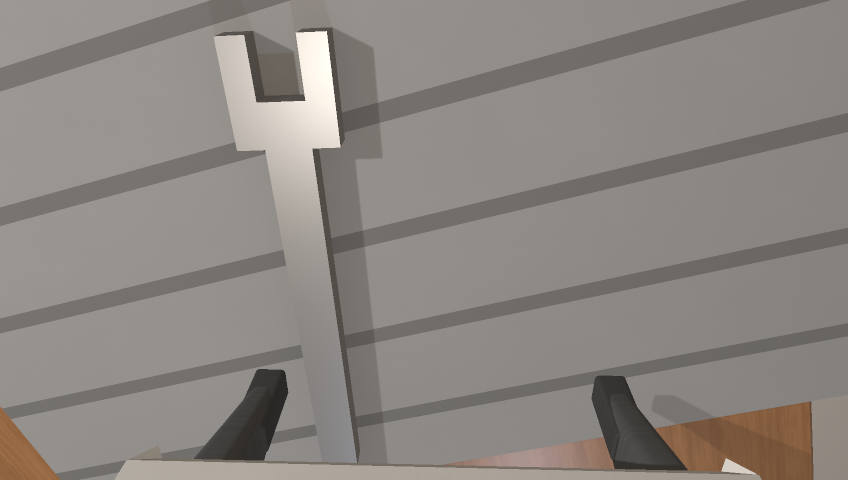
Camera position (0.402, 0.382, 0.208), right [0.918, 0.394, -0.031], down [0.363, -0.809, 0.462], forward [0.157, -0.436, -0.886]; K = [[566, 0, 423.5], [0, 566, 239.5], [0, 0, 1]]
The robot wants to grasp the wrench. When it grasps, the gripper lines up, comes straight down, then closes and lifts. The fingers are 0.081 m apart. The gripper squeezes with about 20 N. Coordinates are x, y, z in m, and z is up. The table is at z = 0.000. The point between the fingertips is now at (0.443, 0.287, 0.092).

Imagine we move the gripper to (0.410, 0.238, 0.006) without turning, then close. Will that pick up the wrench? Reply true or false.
true

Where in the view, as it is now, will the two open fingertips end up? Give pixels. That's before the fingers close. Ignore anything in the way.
(232, 299) and (419, 302)

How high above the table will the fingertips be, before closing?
0.006 m

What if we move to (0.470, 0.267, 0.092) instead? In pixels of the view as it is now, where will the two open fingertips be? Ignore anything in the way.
(358, 460) and (640, 467)

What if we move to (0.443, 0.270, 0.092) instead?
(269, 425) and (559, 431)

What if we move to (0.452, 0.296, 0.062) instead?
(348, 304) and (611, 308)

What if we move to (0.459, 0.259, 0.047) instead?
(337, 366) and (560, 370)

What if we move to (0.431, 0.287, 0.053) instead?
(282, 286) and (531, 290)

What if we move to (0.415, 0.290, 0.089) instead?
(193, 331) and (503, 336)

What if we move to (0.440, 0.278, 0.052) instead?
(300, 314) and (542, 318)
